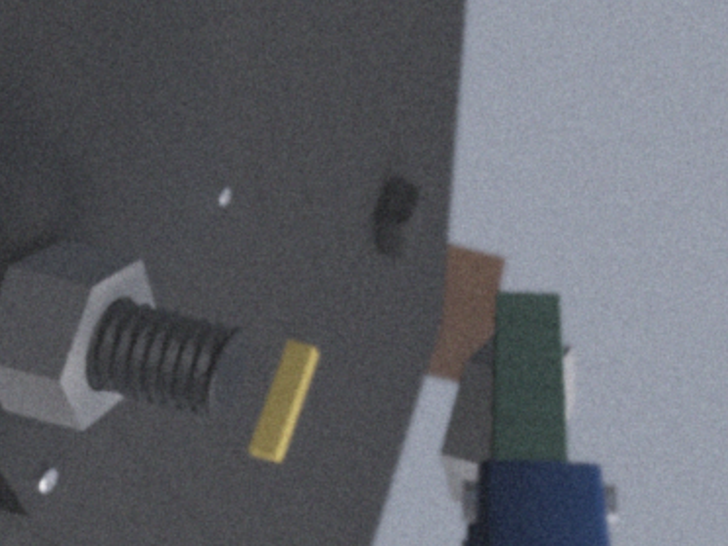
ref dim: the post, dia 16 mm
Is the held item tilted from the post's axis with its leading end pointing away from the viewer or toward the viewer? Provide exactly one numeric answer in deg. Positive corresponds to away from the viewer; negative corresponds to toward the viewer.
15

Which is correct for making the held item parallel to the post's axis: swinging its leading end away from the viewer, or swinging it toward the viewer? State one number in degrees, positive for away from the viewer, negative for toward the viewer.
-15
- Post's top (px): [231, 374]
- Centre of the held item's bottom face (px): [474, 413]
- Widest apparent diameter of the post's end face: 89 px
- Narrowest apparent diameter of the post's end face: 26 px
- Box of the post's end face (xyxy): [212, 332, 249, 417]
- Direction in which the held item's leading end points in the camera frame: [-0.94, -0.21, 0.27]
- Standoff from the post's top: 0.0404 m
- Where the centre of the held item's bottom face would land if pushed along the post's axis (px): [243, 352]
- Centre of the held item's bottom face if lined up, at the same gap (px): [467, 436]
